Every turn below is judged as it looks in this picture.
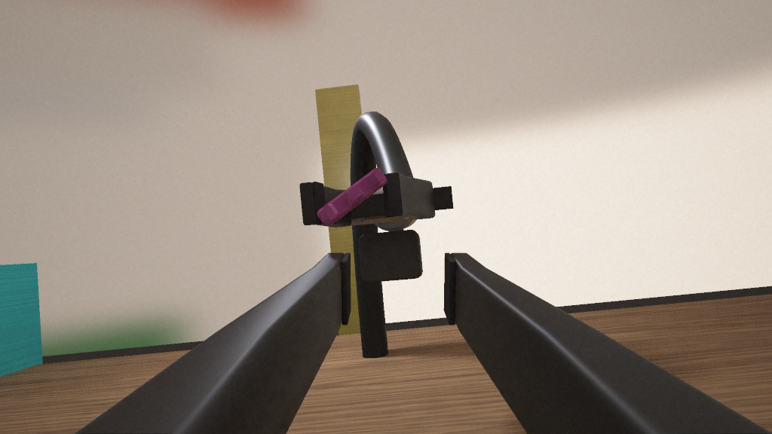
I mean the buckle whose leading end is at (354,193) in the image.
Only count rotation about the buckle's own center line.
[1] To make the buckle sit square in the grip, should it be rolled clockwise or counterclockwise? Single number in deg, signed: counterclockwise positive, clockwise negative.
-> -31
